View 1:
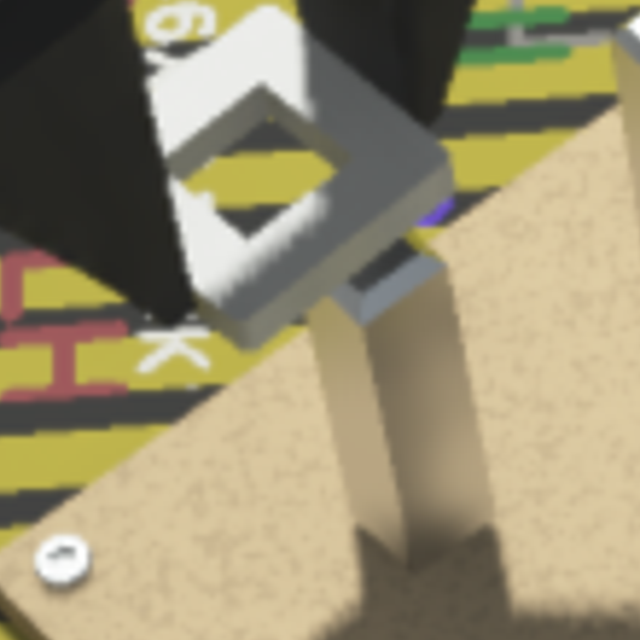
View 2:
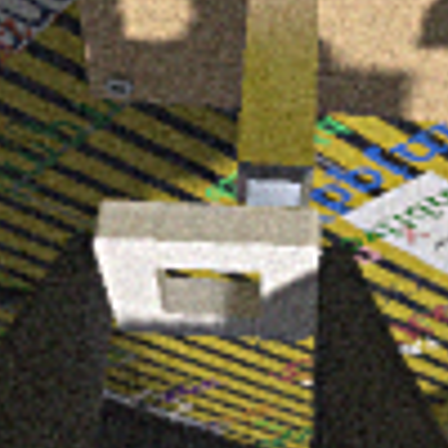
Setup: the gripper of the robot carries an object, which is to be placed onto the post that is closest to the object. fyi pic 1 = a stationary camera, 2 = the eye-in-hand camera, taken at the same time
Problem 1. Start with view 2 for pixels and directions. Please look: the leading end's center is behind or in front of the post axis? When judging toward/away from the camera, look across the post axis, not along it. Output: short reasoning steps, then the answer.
View 2: leading end at (213, 255), post at (273, 195)
View 1: leading end at (262, 195), post at (368, 252)
Let g be the gap along the axis, d the offset away from view 2's camera, and s the offset to the right in view 2
s ≈ -6.7 mm
In view 2 it looks 7.3 mm out along the axis: 0.85 g + 0.53 d + 0.02 s = 7.3
In view 1 it looks 6.5 mm out along the axis: 0.59 g - 0.7 d + 0.39 s = 6.5
Solving: g = 11.1 mm, d = -3.7 mm
Answer: In front
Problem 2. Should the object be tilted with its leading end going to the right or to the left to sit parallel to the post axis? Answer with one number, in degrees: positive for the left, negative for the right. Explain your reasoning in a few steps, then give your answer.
Leading end at (213, 255)
10 mm back along its center line: (207, 334)
If it were straight, that would be at (207, 334)
The difference has a component of 0.0 px to the right
At about 9.02 px/mm, that's 0.0 / 9.02 = 0.0 mm
Its back end leans asin(0.0 / 10) = 0° that way
Answer: 0
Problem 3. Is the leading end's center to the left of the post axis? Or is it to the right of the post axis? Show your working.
Leading end at (213, 255), post at (273, 195)
Gap along the axis ≈ 11.0 mm
Pushed straight on, it lands at (219, 175)
Its miss has a component of 54.8 px to the left
Scale that way ≈ 8.18 px/mm
Offset = 54.8 / 8.18 = 6.7 mm
Answer: Left
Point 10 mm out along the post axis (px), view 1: (354, 182)
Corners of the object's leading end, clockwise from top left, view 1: (62, 201), (276, 35), (462, 189), (248, 360)
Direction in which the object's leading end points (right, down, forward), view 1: [0.03, 0.62, 0.79]
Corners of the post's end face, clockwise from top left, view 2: (248, 179), (300, 183), (296, 210), (246, 206)
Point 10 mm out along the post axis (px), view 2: (269, 266)
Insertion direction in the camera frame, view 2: [0.04, -0.84, 0.54]
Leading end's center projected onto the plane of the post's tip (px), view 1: (279, 271)
